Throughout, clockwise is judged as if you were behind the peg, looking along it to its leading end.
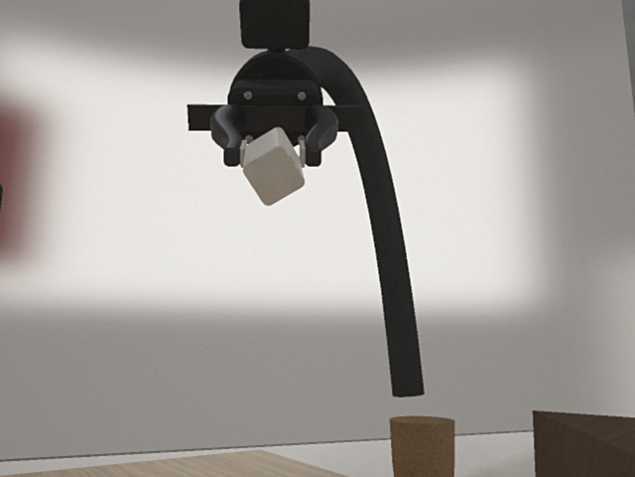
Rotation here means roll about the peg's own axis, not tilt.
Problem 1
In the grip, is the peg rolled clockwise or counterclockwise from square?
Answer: clockwise
